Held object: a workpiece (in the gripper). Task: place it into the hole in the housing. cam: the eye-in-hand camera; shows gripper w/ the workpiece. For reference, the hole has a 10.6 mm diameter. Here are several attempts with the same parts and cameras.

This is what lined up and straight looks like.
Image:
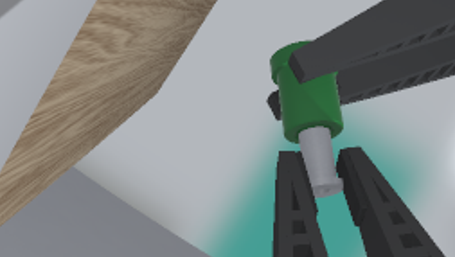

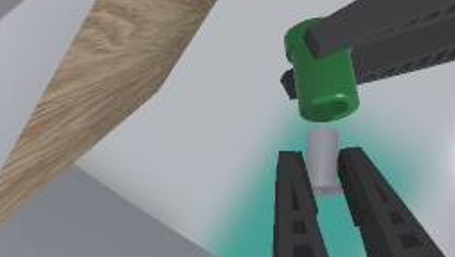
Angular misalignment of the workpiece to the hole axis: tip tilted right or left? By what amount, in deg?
right, 10 deg

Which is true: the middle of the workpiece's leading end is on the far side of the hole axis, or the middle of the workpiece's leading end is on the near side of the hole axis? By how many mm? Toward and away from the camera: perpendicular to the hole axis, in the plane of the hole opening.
far side, 4.2 mm

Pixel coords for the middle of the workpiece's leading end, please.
(322, 132)

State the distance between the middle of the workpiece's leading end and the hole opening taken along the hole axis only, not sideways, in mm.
4.4 mm

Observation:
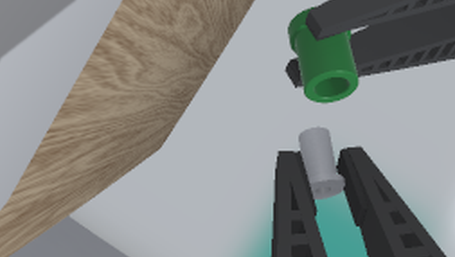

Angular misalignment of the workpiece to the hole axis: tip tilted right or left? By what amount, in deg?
0 deg

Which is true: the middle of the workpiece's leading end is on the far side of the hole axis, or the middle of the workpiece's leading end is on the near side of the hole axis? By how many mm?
near side, 3.4 mm

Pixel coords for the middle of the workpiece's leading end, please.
(314, 135)

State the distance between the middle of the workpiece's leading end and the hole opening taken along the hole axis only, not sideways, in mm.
16.1 mm

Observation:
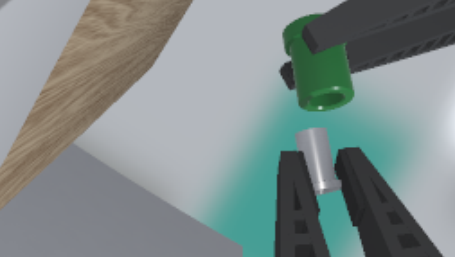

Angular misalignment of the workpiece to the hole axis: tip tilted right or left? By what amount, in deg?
left, 2 deg

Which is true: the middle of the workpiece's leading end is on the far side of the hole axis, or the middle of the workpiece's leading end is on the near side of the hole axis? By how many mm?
near side, 7.5 mm

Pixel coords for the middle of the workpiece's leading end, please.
(310, 131)

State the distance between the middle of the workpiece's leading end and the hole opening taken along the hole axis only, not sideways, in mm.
11.2 mm

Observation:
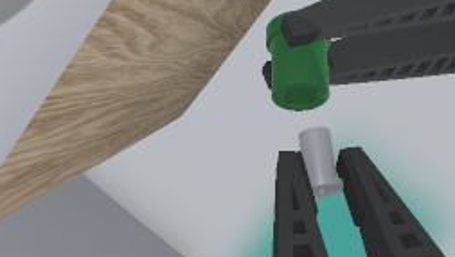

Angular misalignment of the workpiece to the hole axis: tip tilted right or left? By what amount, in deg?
left, 5 deg

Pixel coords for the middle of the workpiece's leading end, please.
(314, 133)

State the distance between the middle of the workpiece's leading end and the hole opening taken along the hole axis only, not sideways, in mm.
11.6 mm

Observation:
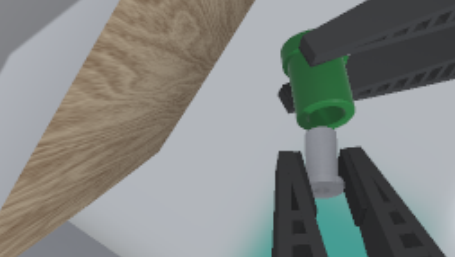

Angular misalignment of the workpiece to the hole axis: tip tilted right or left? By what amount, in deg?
right, 7 deg

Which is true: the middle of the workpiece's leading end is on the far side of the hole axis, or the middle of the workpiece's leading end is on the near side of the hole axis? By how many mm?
far side, 1.3 mm

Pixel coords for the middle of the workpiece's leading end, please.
(320, 134)

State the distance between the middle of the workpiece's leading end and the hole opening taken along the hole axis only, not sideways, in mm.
4.3 mm

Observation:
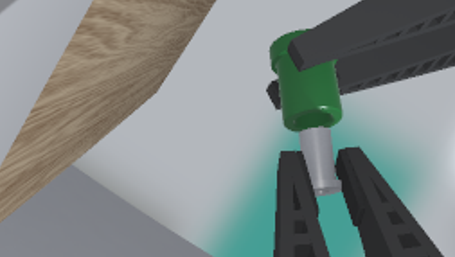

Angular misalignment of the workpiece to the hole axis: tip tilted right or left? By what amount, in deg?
right, 1 deg

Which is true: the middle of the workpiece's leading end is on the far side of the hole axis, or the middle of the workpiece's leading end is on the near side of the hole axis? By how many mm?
far side, 0.2 mm

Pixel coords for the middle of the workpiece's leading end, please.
(314, 132)

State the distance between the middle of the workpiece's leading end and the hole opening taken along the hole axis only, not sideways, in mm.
3.3 mm

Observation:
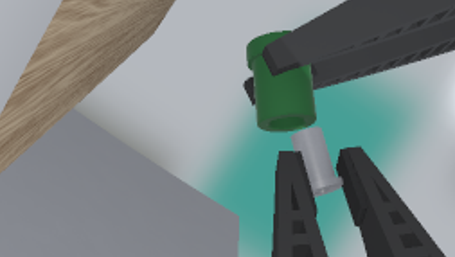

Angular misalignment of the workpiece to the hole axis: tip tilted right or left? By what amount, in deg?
left, 10 deg

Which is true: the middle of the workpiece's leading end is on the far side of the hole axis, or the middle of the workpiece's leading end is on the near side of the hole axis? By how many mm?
near side, 1.3 mm

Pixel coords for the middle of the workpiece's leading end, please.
(306, 133)

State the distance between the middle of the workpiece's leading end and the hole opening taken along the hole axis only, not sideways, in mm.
3.8 mm
